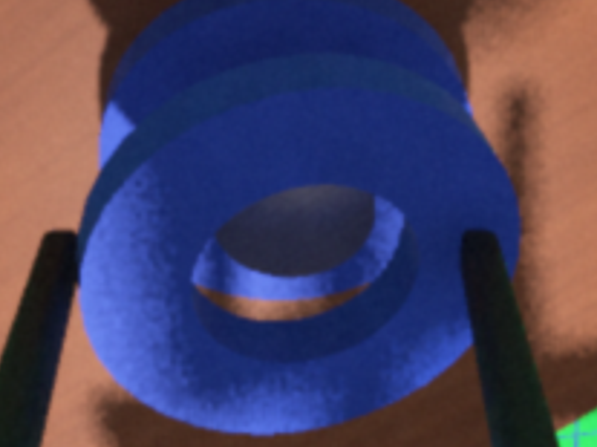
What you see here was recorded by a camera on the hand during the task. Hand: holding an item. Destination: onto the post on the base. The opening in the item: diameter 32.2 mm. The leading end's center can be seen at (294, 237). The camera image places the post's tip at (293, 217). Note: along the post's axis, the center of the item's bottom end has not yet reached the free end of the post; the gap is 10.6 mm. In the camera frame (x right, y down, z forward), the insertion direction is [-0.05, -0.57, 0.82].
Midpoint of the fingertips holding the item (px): (270, 247)
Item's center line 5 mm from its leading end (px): (301, 260)
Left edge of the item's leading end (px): (80, 277)
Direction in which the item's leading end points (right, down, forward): [-0.20, -0.55, 0.81]
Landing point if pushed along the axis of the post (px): (290, 191)
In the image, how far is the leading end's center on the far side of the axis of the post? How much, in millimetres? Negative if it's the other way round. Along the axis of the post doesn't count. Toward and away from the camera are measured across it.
-5
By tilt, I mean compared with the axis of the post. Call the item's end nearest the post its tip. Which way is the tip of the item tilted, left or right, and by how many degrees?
Left, 8 degrees
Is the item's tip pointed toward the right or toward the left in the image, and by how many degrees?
Toward the left, 8°
